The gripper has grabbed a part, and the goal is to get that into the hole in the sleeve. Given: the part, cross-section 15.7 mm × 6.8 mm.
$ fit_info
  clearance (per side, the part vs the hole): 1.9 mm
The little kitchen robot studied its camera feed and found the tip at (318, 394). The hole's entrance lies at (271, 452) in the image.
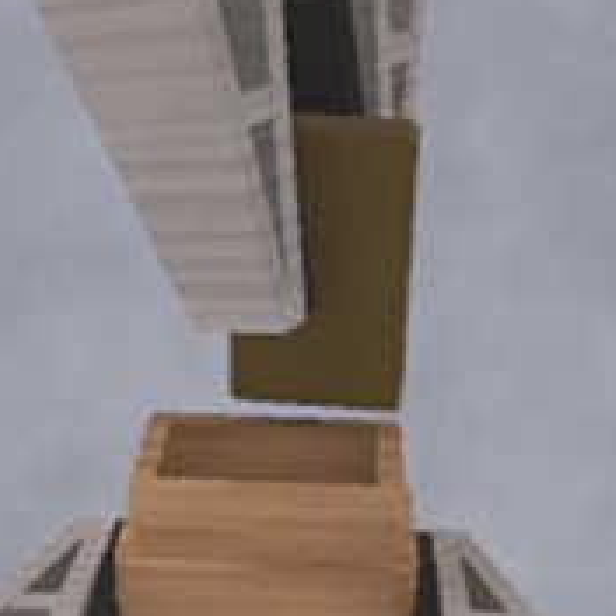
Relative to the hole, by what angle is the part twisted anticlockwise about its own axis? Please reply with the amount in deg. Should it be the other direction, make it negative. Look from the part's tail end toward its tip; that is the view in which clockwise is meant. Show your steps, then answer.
Across its tip, its midline runs from (244, 388) to (393, 399)
Matched to the hole, that would run from (244, 391) to (393, 396)
So it's rolled about 6° clockwise
Answer: -6

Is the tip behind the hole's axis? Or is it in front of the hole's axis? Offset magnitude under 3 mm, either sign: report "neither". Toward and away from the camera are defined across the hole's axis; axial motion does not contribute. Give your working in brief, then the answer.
Tip at (318, 394), hole at (271, 452)
Gap along the axis ≈ 2.3 mm
Pushed straight in, it lands at (317, 416)
Its miss has a component of 37.4 px away from the viewer
Scale that way ≈ 4.97 px/mm
Offset = 37.4 / 4.97 = 7.5 mm
Answer: behind

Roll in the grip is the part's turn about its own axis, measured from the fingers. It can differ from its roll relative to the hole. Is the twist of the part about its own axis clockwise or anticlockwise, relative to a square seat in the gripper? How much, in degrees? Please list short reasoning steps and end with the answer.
Across its tip, its midline runs from (244, 388) to (393, 399)
Square in the fingers, that would run from (255, 376) to (385, 412)
So it's rolled about 23° anticlockwise
Answer: anticlockwise, 23°

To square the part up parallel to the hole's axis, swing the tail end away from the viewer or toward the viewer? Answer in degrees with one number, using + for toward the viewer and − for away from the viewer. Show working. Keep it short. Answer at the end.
If it were straight, the part would be seen about 64° from end-on
It's seen about 64° from end-on
Its tail end leans 64 - 64 = 0°
Answer: 0

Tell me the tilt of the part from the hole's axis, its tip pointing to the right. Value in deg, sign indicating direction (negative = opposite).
0
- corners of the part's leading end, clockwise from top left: (249, 376), (395, 387), (391, 412), (240, 400)
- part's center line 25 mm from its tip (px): (326, 128)
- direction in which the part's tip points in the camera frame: [-0.02, 0.86, 0.51]
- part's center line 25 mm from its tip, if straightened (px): (328, 127)
